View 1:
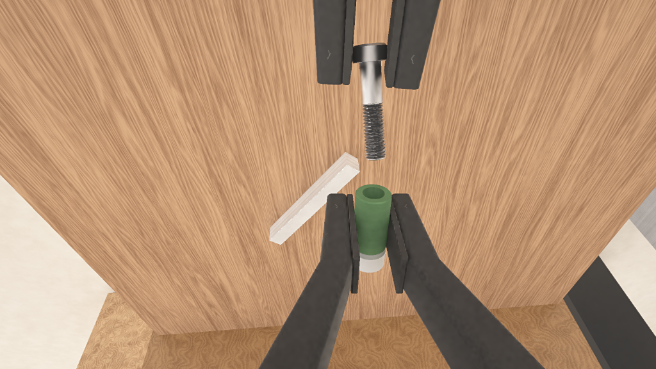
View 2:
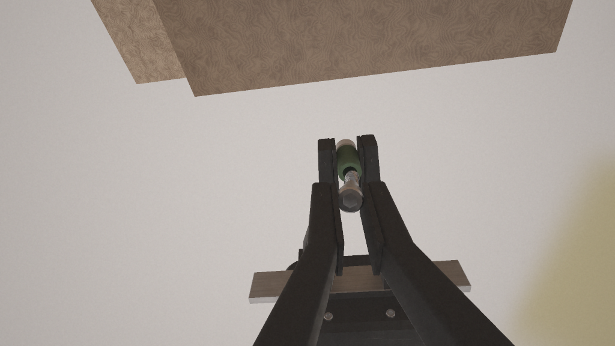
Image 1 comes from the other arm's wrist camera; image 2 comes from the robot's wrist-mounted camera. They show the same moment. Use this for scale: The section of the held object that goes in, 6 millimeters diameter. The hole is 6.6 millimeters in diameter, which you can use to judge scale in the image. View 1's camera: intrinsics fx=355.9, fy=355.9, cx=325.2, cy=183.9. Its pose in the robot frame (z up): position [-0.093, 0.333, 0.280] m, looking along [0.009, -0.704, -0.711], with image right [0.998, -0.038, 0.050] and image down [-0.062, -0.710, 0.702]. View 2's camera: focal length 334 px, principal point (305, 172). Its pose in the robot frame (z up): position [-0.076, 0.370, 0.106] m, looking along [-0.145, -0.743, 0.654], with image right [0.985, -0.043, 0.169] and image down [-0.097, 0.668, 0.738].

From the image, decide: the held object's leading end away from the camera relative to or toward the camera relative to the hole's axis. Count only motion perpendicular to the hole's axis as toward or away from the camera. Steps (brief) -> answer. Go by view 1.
View 1: tip at (375, 158), hole at (373, 192)
View 2: tip at (352, 177), hole at (349, 172)
Let g be the gap along the axis, d the offset away from view 1's camera, and s the offset to the right in view 1
s ≈ -0.2 mm
In view 1 it looks 10.0 mm out along the axis: 0.85 g + 0.53 d = 10.0
In view 2 it looks 1.9 mm out along the axis: 0.48 g - 0.85 d + 0.23 s = 1.9
Solving: g = 9.8 mm, d = 3.2 mm
Final answer: Away
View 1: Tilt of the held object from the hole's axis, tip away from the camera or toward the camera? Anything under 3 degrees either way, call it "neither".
Toward
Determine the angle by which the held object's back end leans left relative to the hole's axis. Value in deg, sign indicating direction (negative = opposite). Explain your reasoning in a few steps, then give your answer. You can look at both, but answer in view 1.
Tip at (375, 158)
30 mm back along its center line: (369, 47)
If it were straight, that would be at (384, 48)
The difference has a component of 16.3 px left
At about 3.96 px/mm, that's 16.3 / 3.96 = 4.1 mm
Its back end leans asin(4.1 / 30) = 8° that way, so its tip points right
Final answer: 8
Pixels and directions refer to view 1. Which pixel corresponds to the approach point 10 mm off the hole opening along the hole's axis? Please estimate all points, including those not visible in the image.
(376, 162)
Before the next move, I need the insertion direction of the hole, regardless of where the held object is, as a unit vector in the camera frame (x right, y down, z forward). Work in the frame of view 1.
[0.00, 0.86, 0.52]
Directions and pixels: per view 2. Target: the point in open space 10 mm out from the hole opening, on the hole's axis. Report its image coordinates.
(351, 184)
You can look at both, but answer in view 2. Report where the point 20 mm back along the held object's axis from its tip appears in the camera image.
(350, 191)
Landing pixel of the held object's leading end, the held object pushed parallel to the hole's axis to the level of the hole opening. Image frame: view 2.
(350, 166)
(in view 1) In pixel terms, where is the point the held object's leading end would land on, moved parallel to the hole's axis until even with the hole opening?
(373, 187)
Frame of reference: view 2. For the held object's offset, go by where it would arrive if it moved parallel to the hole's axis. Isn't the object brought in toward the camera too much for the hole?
Yes
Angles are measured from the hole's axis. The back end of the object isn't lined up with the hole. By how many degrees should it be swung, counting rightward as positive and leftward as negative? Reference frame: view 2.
+4°
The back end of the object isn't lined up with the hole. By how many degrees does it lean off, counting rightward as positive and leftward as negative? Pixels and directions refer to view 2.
-4°
